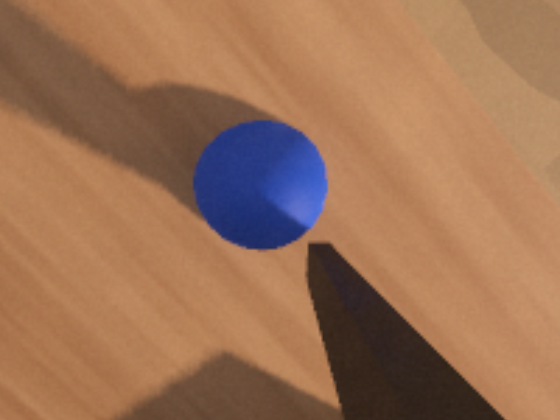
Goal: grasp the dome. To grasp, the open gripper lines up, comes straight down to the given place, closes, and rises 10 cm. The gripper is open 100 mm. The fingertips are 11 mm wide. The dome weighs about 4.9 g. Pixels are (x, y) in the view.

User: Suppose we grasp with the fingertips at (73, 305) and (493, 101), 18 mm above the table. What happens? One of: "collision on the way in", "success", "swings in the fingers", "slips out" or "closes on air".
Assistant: closes on air
